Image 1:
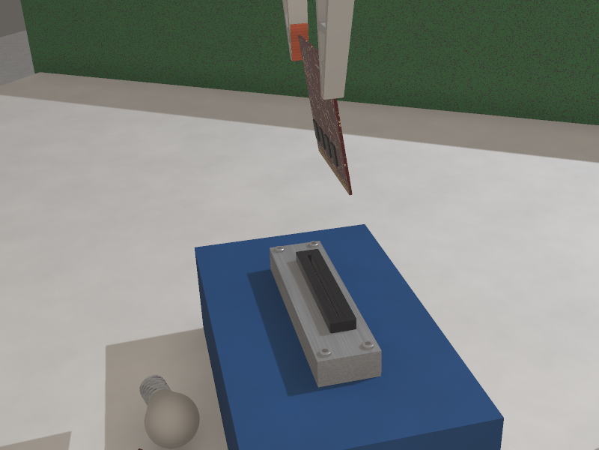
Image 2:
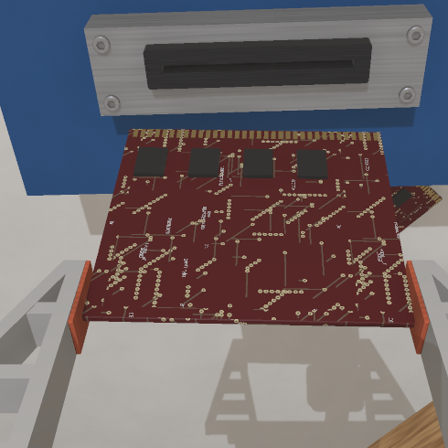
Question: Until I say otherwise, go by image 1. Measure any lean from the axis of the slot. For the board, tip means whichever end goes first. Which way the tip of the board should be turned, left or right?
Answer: It should be turned to the left.
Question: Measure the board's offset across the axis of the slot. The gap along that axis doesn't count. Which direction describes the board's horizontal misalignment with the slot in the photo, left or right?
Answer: Right
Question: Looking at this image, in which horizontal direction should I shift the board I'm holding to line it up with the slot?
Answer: To the left.
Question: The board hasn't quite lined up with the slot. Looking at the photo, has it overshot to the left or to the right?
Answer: It has overshot to the right.
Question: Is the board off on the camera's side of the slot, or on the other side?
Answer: the other side
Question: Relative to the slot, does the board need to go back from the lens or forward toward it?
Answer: Forward toward the lens, 3.3 mm.
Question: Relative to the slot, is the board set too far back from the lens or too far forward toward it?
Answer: Too far back from the lens, 3.3 mm.
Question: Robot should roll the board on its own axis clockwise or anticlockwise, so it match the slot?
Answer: anticlockwise
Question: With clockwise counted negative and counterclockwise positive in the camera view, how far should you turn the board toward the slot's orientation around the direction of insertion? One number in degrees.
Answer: +2°
